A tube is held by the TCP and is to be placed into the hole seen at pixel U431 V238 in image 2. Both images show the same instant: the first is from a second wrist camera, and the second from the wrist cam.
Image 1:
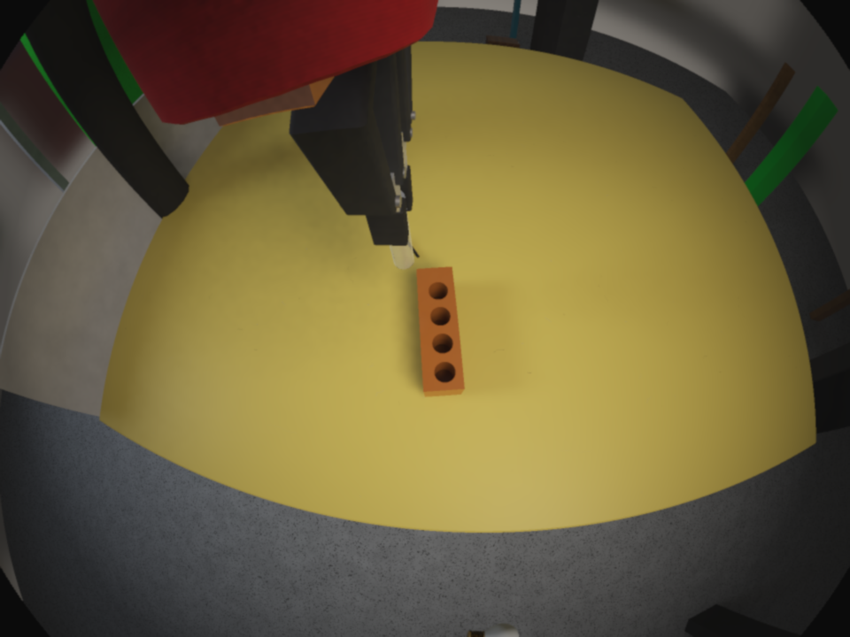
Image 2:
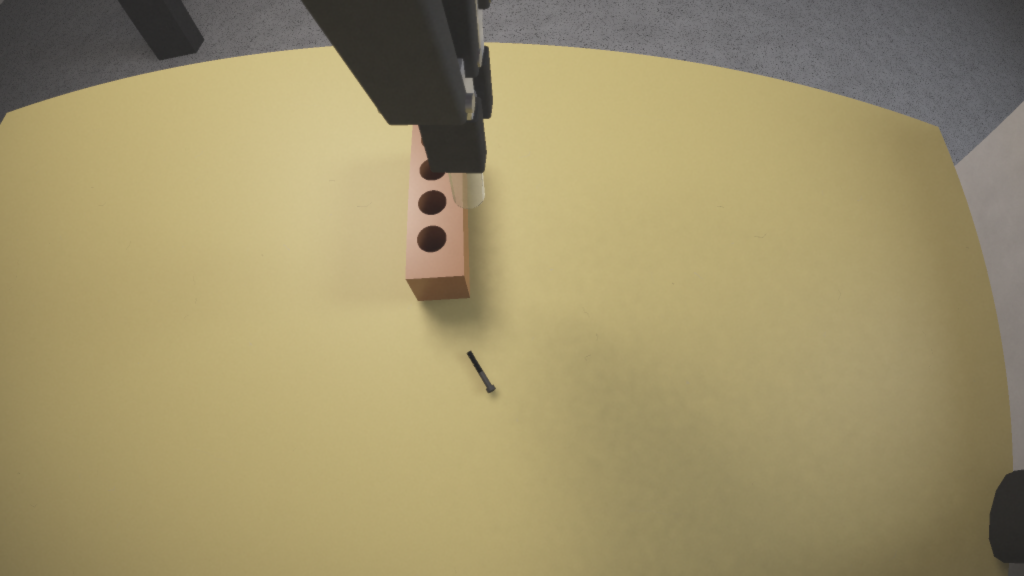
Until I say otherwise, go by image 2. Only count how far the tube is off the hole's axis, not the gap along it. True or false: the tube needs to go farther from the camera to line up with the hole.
True
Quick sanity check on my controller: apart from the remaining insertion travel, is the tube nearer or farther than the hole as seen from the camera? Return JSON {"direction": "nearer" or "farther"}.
{"direction": "nearer"}
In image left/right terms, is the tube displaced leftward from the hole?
No
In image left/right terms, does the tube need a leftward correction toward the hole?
Yes
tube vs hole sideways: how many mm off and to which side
20.5 mm, right
